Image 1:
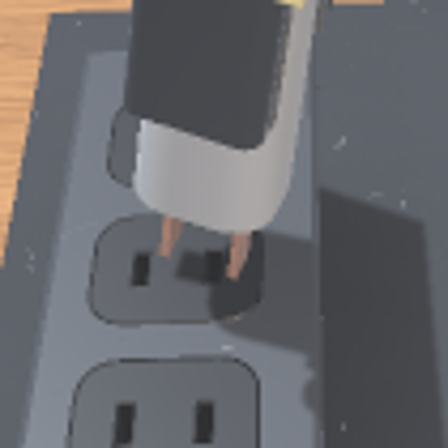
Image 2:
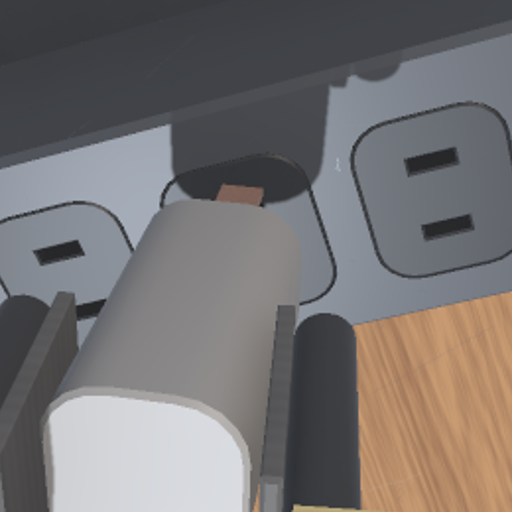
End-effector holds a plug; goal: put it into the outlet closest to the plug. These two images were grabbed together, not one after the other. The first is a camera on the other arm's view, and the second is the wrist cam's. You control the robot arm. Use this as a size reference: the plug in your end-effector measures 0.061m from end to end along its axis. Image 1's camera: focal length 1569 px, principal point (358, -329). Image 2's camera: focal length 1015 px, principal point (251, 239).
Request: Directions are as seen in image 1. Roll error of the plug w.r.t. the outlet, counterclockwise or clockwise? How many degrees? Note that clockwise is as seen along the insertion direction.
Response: 18° clockwise

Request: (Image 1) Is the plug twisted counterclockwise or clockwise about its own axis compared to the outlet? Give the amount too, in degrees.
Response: 18° clockwise

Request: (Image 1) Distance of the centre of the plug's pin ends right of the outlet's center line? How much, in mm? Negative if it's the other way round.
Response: 4.7

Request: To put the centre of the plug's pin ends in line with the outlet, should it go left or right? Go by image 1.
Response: left

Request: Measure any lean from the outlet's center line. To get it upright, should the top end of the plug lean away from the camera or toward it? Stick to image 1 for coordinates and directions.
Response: toward

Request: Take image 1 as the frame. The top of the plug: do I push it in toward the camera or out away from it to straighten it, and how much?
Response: In toward the camera, 4 degrees

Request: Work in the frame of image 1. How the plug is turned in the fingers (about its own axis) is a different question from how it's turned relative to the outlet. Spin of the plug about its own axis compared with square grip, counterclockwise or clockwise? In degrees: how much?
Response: 0°

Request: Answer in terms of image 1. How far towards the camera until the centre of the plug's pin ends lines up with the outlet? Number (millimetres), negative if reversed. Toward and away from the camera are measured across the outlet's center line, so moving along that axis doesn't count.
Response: -0.7

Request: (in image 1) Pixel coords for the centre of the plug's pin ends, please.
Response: (203, 256)

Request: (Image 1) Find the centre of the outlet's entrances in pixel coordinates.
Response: (177, 267)

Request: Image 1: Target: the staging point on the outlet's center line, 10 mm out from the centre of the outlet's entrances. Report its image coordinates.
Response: (174, 225)

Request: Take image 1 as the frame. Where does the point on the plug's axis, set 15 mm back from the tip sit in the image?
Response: (212, 188)

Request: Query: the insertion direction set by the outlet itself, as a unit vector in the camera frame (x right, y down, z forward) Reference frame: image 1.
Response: [0.00, 0.89, 0.46]

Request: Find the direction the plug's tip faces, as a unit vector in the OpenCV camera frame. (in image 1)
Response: [-0.14, 0.92, 0.36]

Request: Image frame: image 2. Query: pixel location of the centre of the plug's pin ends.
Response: (241, 225)

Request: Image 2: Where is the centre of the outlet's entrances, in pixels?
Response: (250, 240)

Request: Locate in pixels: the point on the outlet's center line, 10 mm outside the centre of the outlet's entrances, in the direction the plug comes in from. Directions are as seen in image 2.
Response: (247, 277)

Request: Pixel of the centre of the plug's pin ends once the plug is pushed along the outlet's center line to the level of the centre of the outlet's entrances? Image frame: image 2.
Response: (242, 216)

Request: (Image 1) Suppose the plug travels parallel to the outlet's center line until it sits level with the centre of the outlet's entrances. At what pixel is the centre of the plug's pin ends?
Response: (204, 267)
